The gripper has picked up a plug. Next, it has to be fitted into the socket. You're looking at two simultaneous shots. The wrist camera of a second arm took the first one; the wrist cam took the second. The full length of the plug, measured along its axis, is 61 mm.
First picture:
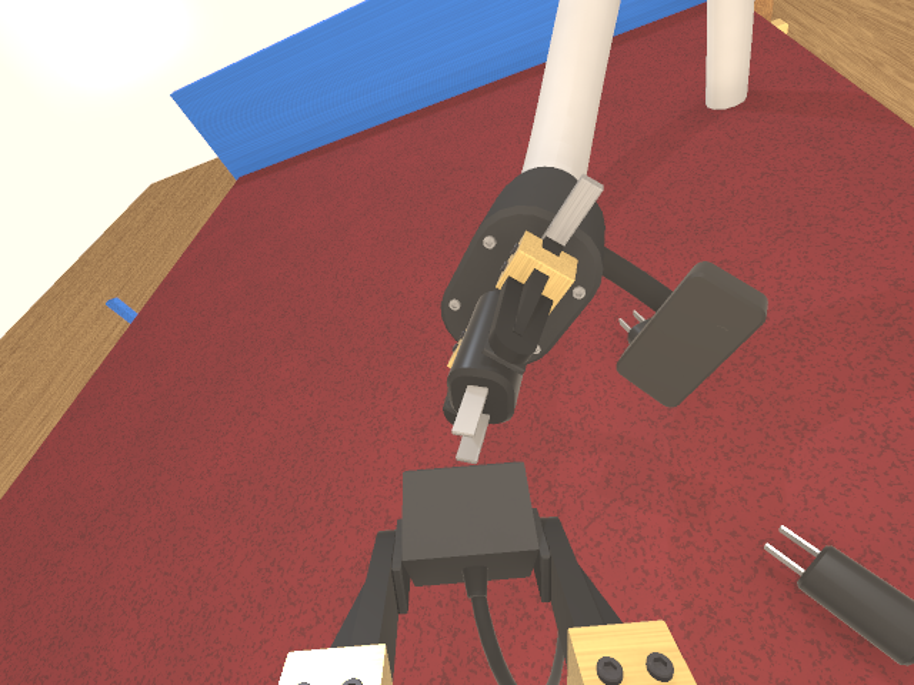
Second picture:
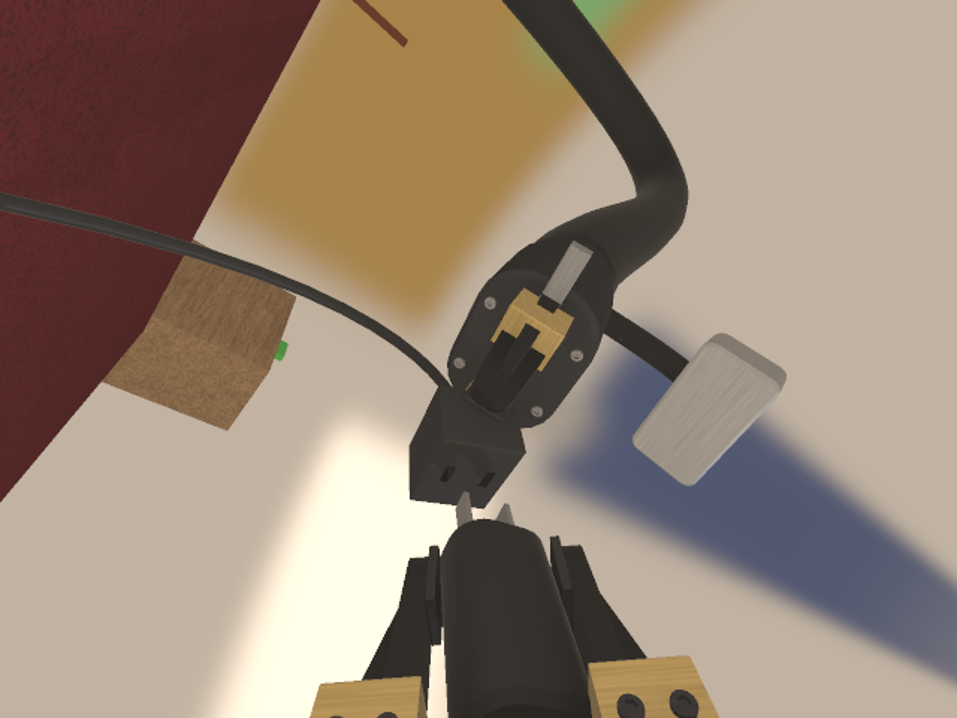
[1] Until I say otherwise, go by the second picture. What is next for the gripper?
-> Swing the plug's back end 20° away from the viewer, pivoting on its tip. Twist it 3° anticlockwise, as seen from its back end. Shift the plug 3.2 mm to the left and 1.8 mm toward the viewer. Then guide it straight in.

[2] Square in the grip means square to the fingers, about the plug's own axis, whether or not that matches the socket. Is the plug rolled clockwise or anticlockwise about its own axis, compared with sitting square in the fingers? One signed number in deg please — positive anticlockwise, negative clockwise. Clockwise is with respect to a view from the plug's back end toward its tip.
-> -28
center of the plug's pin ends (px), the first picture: (464, 448)
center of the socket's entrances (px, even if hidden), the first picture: (467, 484)
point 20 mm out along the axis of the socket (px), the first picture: (462, 421)
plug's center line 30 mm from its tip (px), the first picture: (487, 374)
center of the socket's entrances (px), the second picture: (467, 477)
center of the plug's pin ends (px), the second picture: (482, 505)
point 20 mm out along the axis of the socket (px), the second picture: (474, 540)
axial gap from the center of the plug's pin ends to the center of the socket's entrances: 8.9 mm
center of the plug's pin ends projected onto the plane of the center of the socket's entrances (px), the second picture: (478, 478)
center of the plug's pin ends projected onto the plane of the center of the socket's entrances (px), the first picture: (466, 479)

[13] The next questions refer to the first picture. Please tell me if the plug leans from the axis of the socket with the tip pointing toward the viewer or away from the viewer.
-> toward

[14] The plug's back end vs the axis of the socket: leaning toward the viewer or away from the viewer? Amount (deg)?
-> away, 8°
